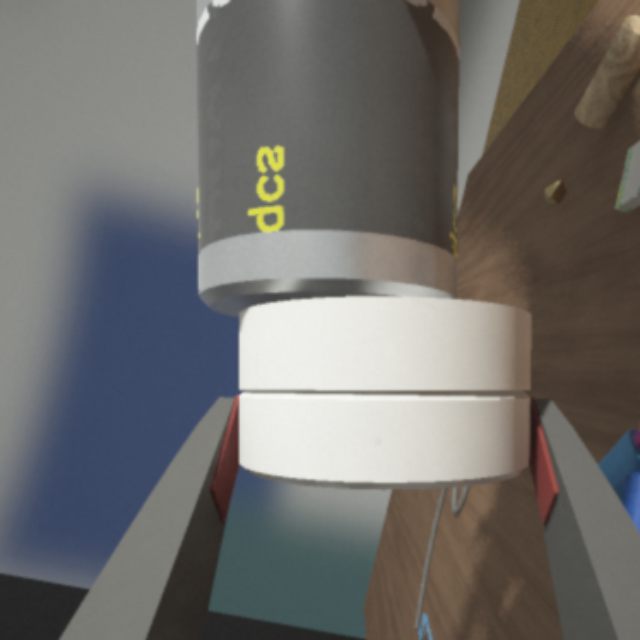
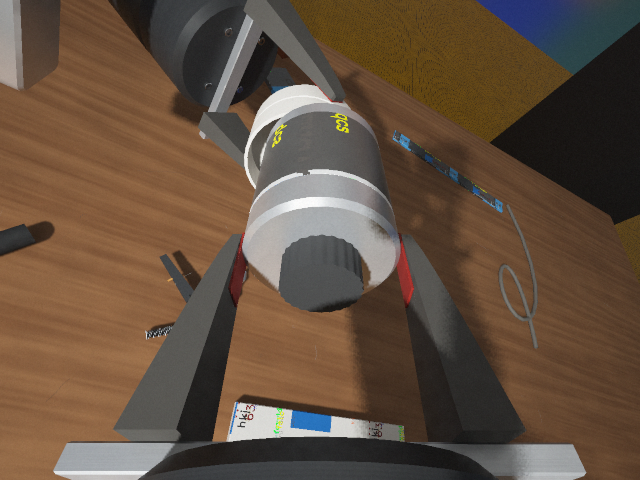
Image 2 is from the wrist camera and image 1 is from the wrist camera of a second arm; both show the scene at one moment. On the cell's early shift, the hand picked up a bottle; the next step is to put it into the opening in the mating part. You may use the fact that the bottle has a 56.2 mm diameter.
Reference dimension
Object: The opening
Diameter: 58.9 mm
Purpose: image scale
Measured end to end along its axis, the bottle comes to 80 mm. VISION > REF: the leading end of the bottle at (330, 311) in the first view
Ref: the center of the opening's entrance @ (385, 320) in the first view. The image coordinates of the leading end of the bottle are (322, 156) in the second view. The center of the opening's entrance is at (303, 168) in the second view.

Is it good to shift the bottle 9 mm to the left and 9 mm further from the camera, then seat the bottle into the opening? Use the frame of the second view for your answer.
Yes. It's already straight, so go ahead.

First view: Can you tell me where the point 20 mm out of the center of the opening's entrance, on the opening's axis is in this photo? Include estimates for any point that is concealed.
(385, 227)

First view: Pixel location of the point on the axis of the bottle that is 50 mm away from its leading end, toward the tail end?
(330, 84)

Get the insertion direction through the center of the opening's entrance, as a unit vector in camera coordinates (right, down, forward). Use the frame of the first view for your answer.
[0.00, 1.00, 0.04]

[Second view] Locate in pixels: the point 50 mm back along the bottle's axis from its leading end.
(321, 226)

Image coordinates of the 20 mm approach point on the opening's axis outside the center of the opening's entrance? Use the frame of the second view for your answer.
(302, 192)

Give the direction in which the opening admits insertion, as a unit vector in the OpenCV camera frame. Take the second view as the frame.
[0.00, -0.73, 0.69]

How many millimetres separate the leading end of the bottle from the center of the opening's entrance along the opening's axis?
2 mm

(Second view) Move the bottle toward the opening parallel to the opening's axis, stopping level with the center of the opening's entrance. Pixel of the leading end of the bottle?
(322, 154)

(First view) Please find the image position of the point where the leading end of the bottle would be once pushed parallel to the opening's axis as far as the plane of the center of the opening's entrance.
(330, 321)
